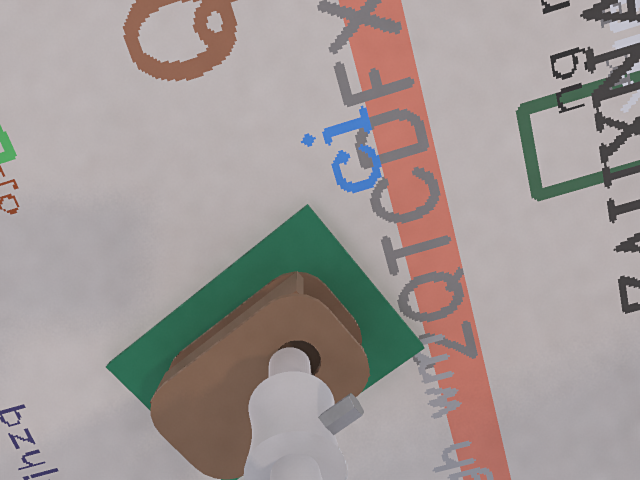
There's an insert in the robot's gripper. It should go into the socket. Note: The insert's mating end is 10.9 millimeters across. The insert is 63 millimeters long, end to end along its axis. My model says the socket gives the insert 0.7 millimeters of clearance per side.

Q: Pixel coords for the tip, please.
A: (289, 364)

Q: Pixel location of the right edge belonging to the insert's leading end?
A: (308, 364)

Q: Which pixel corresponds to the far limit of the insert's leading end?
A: (288, 380)

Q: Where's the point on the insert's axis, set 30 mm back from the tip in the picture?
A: (293, 447)

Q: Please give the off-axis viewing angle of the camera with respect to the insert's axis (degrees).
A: 34°

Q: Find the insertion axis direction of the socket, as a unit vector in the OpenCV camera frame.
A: [0.00, -0.26, 0.96]

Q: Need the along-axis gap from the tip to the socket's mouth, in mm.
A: 0.7 mm

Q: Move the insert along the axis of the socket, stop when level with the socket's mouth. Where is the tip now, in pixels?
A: (289, 363)

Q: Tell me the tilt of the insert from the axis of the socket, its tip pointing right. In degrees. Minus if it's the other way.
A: -4

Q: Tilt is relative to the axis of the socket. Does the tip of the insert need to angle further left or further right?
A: Further right

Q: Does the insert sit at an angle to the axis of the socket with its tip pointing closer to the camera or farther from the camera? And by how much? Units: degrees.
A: closer, 5°

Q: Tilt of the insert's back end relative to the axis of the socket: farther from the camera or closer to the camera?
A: farther

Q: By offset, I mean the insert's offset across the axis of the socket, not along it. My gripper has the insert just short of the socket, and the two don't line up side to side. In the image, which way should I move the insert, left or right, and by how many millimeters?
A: Right, 2.2 mm

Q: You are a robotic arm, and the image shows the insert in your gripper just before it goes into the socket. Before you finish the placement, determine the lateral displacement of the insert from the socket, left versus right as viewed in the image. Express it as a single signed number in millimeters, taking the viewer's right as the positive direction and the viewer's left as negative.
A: -2.2 mm

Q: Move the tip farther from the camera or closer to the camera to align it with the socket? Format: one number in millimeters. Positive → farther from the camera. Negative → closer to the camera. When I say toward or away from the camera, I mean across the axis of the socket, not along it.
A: -0.5

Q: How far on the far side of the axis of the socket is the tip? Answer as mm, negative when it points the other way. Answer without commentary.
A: 0.5
